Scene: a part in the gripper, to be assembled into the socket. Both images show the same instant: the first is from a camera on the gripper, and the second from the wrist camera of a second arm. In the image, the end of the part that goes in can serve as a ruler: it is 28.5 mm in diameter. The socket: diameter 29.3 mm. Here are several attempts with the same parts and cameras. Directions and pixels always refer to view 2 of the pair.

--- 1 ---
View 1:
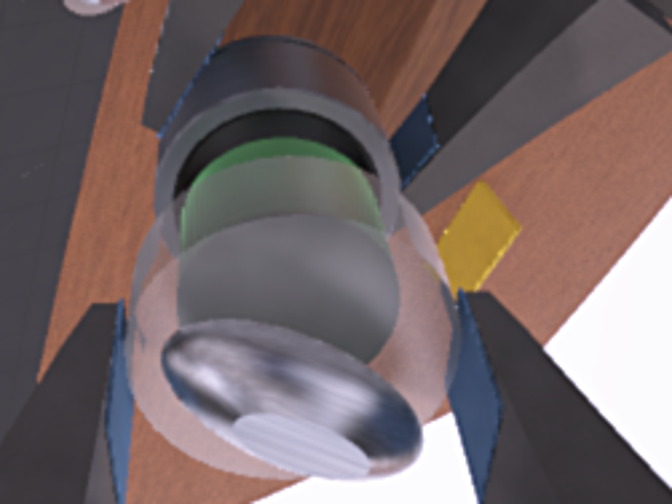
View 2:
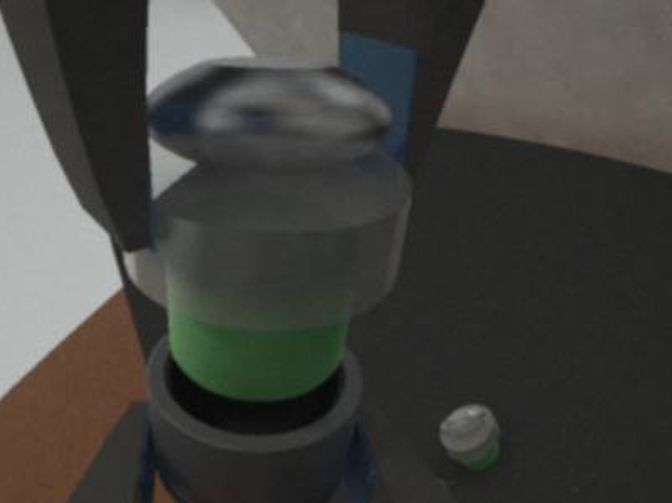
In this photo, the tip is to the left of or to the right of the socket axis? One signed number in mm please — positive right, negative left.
0.0
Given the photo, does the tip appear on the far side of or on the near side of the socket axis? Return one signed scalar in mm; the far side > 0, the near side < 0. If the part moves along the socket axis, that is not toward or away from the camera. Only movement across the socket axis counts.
0.0
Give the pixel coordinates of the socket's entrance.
[255, 368]
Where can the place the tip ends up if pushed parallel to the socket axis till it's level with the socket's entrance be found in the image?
[255, 368]

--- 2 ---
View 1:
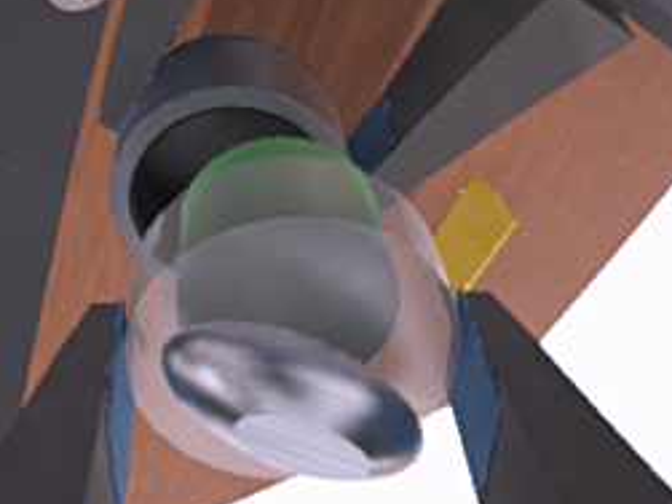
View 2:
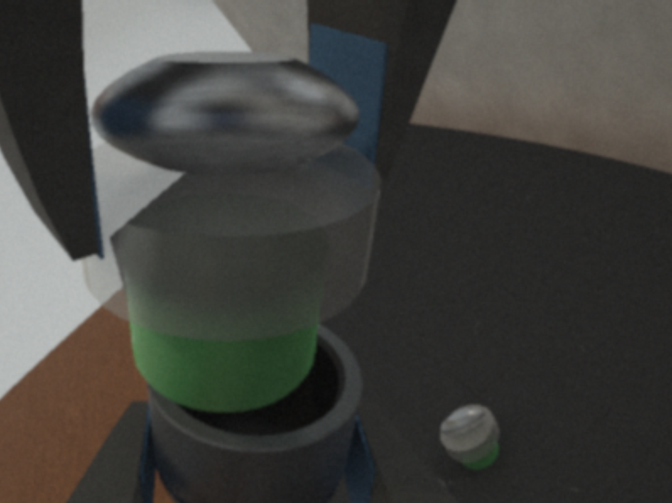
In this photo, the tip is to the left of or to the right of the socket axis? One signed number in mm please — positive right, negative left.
-5.2
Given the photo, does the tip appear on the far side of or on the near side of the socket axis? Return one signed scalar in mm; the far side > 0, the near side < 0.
-4.0
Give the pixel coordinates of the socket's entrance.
[255, 368]
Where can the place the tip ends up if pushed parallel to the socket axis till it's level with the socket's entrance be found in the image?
[223, 383]

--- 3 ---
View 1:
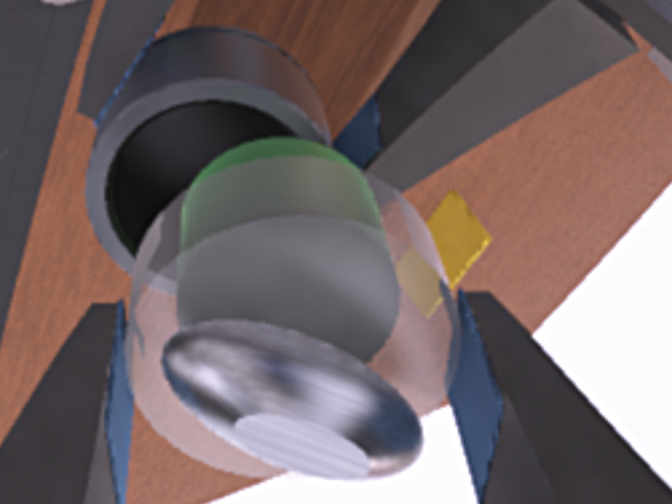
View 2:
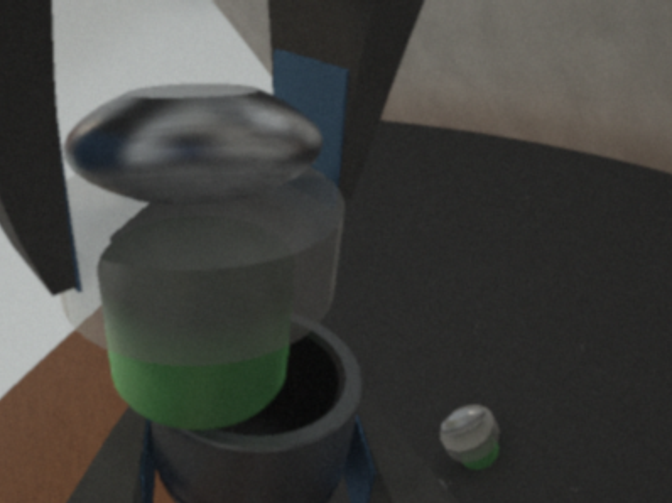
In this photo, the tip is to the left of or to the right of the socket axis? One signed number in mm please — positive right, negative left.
-9.4
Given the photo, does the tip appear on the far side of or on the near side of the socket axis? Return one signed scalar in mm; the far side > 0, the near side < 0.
-3.1
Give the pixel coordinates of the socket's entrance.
[255, 368]
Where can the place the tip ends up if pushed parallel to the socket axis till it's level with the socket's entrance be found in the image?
[199, 379]

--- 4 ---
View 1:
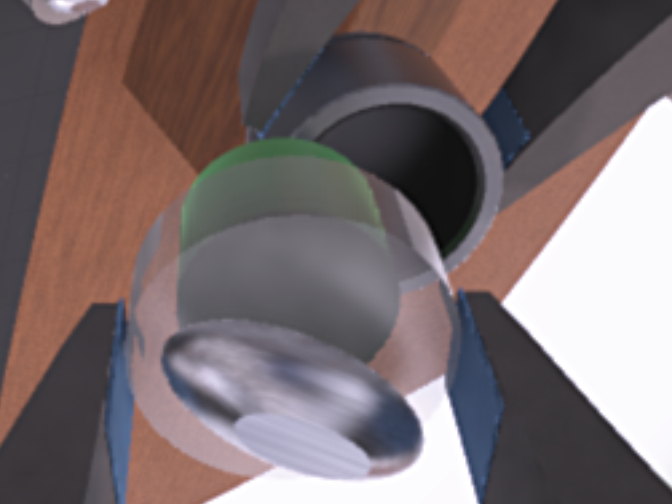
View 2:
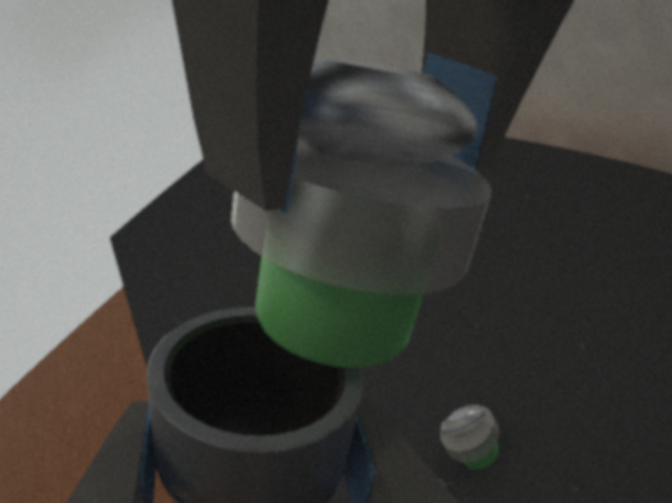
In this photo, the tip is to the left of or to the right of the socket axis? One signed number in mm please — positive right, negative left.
12.7
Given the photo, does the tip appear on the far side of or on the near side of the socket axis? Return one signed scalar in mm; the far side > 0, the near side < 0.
11.5
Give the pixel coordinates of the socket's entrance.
[255, 368]
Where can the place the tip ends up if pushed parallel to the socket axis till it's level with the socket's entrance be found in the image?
[330, 336]

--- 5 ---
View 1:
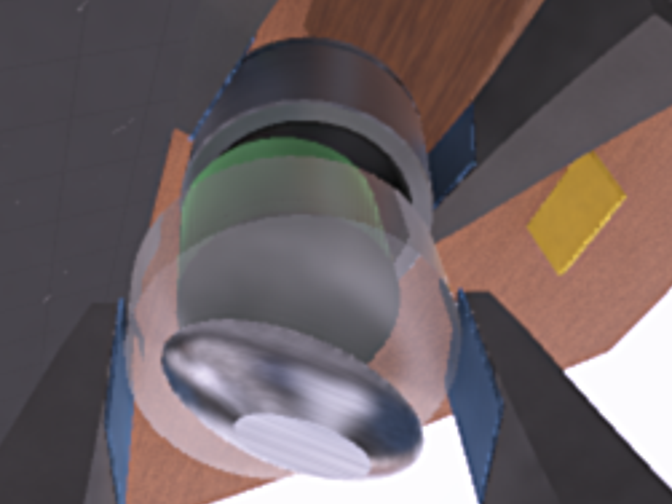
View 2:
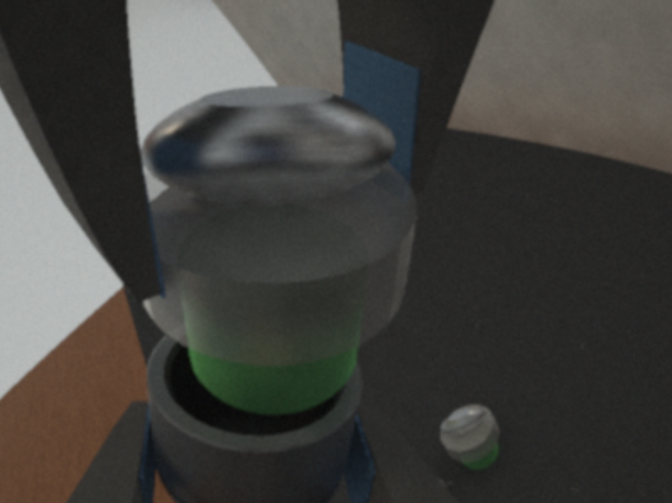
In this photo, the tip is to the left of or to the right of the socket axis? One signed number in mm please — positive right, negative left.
3.1
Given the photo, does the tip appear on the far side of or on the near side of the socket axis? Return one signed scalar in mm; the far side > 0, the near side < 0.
2.3
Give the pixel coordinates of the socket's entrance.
[255, 368]
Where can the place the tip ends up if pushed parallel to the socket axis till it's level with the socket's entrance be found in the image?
[273, 361]
